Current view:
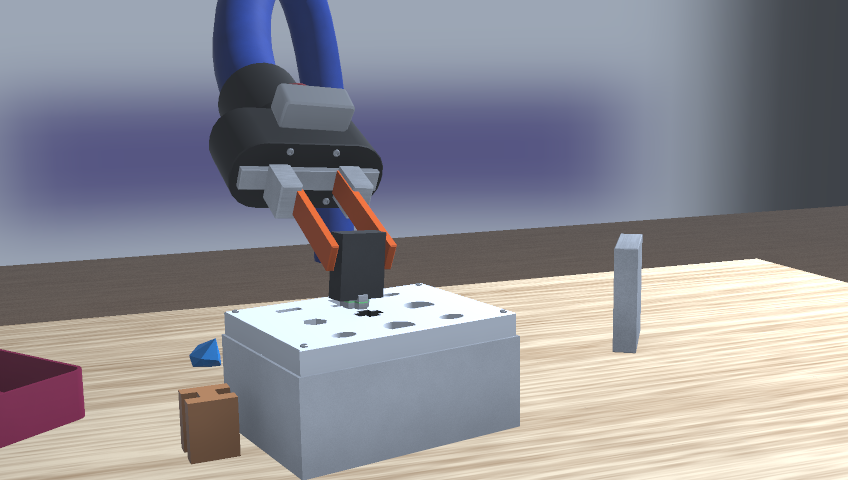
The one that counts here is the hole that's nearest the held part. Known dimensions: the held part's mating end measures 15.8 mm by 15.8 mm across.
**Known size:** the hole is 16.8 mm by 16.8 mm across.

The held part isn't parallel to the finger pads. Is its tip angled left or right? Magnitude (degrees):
0°
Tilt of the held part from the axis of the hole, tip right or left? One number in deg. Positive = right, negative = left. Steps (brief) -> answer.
Tip at (355, 307)
30 mm back along its center line: (357, 260)
If it were straight, that would be at (354, 260)
The difference has a component of 3.3 px right
At about 1.6 px/mm, that's 3.3 / 1.6 = 2.1 mm
Its top leans asin(2.1 / 30) = 4° that way, so its tip points left
Final answer: -4
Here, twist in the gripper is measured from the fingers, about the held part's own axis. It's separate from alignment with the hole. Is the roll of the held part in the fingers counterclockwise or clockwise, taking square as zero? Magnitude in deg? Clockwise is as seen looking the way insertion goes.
counterclockwise, 11°
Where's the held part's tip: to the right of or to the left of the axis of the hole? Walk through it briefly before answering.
Tip at (355, 307), hole at (368, 313)
Gap along the axis ≈ 2.1 mm
Pushed straight in, it lands at (355, 310)
Its miss has a component of 12.7 px left
Scale that way ≈ 1.6 px/mm
Offset = 12.7 / 1.6 = 7.9 mm
Final answer: left
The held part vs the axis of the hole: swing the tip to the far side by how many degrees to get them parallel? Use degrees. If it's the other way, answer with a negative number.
2
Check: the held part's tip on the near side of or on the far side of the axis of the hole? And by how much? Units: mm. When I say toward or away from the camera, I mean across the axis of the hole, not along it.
Unclear from this view: somewhere between 1.0 mm to the far side and 13.0 mm to the far side. I'd look again from closer, or from another side.
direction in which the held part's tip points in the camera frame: [-0.05, 0.99, 0.13]
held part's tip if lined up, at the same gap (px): (368, 310)
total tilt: 4°
